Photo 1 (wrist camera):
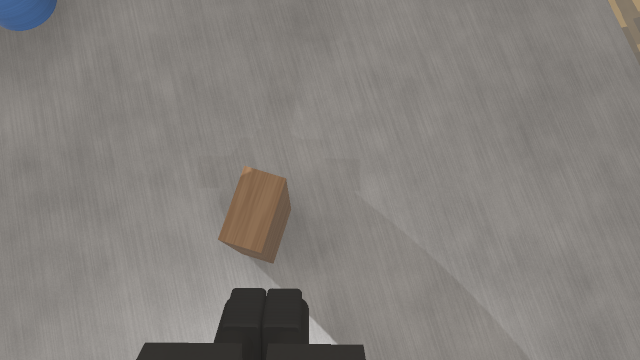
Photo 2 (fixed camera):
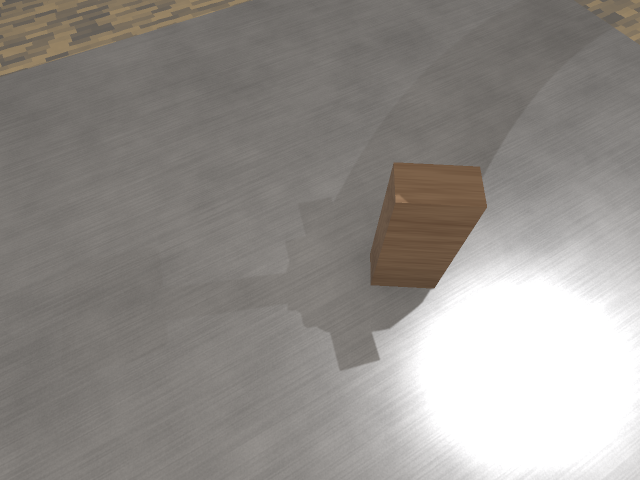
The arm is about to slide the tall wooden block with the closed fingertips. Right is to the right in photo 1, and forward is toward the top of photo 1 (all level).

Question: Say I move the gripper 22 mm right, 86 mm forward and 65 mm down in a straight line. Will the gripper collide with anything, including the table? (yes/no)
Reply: no
